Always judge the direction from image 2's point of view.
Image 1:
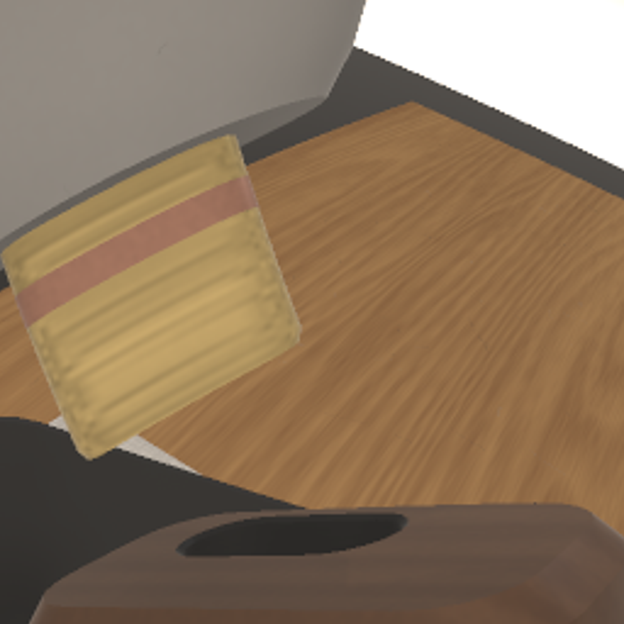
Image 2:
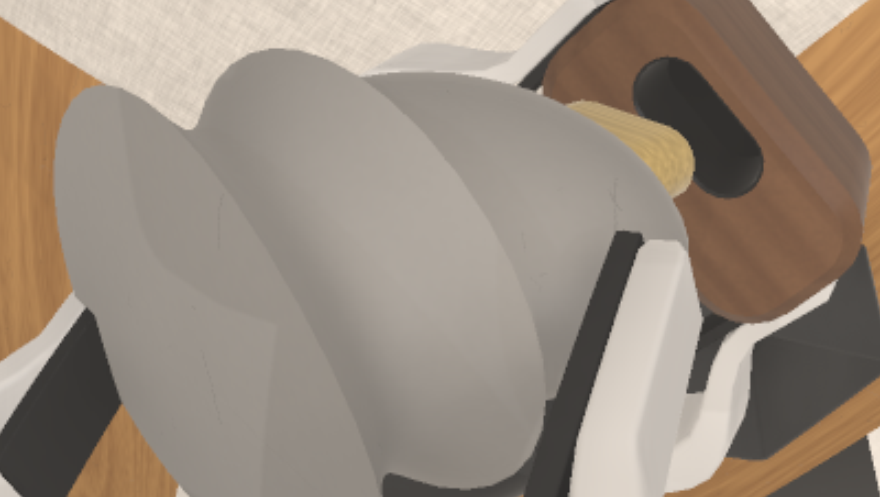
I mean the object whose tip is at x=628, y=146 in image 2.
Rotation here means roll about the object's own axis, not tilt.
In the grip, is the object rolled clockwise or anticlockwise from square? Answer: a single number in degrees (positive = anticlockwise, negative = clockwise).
-12
